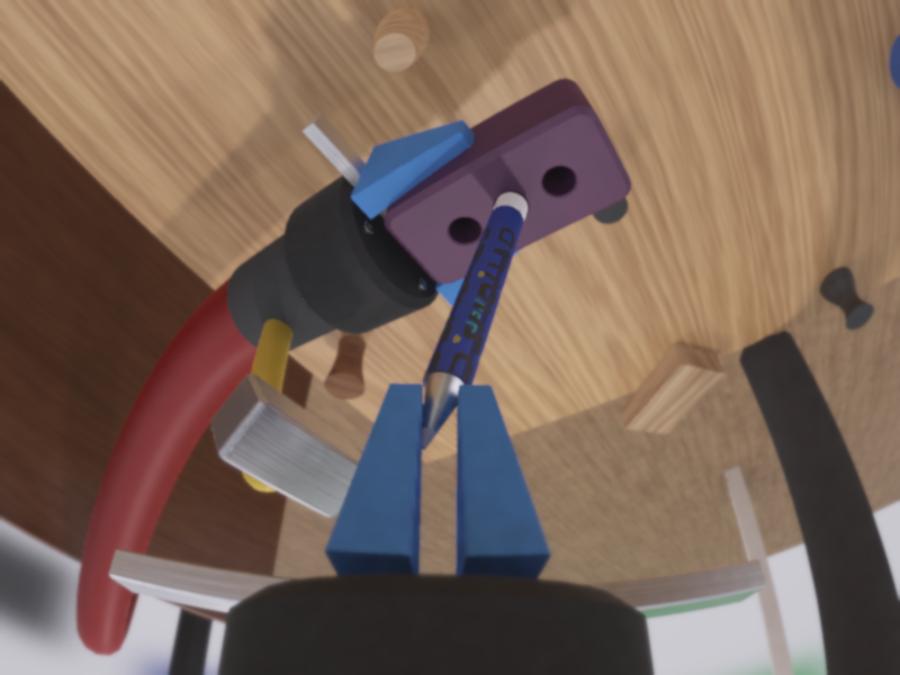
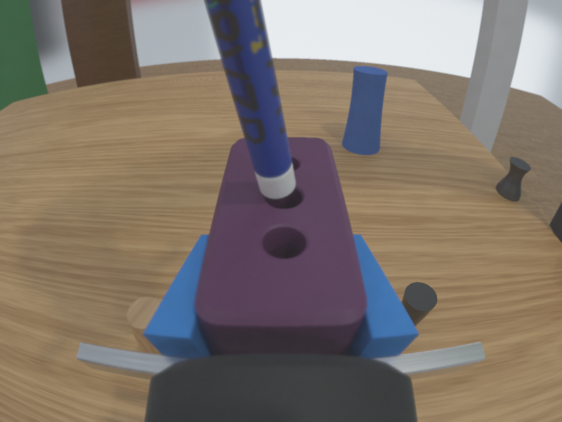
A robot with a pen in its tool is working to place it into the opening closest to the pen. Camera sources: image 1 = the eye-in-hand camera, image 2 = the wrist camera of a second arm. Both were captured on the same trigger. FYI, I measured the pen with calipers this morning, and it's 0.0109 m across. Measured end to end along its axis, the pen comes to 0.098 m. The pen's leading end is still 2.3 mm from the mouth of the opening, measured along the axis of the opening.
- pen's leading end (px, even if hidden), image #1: x=512, y=205
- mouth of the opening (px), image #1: x=511, y=206
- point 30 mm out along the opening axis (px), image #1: x=518, y=259
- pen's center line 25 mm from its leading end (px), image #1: x=497, y=245
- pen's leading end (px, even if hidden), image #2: x=278, y=186
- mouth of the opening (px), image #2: x=283, y=195
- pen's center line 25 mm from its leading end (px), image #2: x=262, y=120
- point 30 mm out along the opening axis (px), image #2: x=284, y=102
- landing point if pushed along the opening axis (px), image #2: x=278, y=192
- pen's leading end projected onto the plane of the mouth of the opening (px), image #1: x=511, y=201

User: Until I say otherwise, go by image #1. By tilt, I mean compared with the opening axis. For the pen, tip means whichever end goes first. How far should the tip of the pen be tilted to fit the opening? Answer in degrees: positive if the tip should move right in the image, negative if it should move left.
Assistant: -14.1°

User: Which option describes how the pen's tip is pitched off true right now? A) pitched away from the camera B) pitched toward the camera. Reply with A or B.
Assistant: A

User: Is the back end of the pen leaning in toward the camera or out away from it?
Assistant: toward

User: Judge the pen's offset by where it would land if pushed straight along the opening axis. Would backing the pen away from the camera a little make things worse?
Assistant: No

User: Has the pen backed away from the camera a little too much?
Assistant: No

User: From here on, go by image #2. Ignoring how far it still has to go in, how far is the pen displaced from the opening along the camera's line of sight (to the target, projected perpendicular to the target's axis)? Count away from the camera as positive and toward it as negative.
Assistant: +1.2 mm

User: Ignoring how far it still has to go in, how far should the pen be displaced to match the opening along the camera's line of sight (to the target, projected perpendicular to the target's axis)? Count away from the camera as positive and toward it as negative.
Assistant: -1.2 mm
